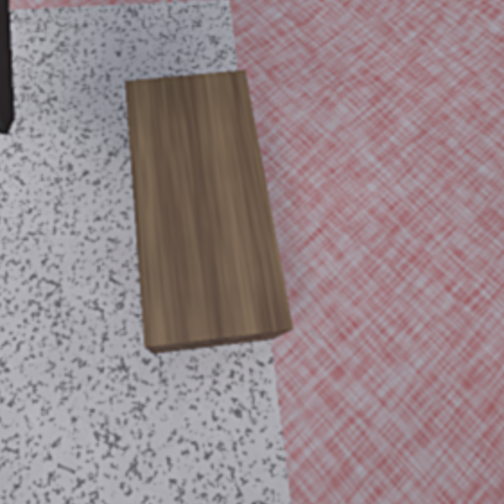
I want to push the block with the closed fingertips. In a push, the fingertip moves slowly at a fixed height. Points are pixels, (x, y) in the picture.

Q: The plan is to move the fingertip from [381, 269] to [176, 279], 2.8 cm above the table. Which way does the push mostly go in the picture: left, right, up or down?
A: left

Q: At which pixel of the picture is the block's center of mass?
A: [199, 211]

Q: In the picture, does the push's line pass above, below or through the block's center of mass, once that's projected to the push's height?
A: Below it

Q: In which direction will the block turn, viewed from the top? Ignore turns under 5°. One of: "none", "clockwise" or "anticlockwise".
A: clockwise
